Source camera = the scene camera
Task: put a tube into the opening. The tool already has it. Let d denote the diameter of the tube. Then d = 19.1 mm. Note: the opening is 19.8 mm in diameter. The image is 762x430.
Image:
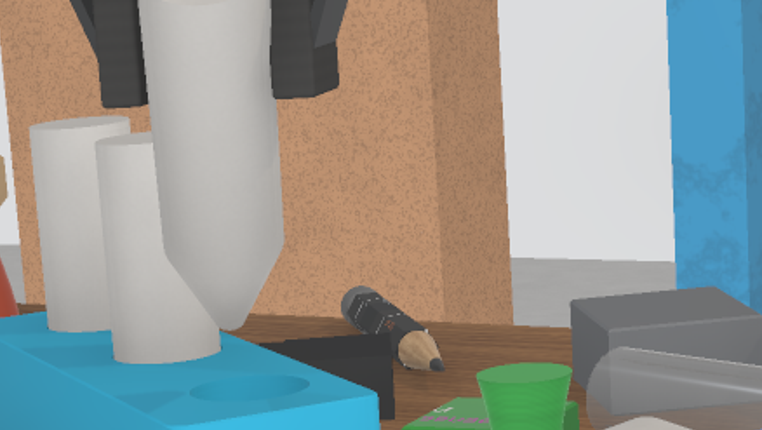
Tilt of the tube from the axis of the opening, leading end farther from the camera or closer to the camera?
Farther

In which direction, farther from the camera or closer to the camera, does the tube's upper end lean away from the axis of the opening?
Closer

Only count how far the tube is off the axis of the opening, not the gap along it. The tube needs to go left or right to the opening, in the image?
Right

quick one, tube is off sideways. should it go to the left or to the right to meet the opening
to the right

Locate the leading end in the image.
(230, 320)

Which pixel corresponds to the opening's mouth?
(249, 388)

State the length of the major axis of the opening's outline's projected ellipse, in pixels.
120 px

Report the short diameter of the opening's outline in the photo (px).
25 px

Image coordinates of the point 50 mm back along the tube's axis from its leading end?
(210, 74)

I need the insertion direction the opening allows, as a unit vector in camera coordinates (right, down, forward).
[0.09, 0.97, 0.24]

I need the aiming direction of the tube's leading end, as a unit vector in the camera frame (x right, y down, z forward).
[0.11, 0.68, 0.73]

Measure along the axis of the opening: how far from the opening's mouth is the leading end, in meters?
0.012 m

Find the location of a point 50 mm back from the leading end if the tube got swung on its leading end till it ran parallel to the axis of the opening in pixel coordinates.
(205, 9)

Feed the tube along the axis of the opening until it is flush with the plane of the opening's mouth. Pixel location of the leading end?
(235, 389)

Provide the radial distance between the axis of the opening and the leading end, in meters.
0.002 m
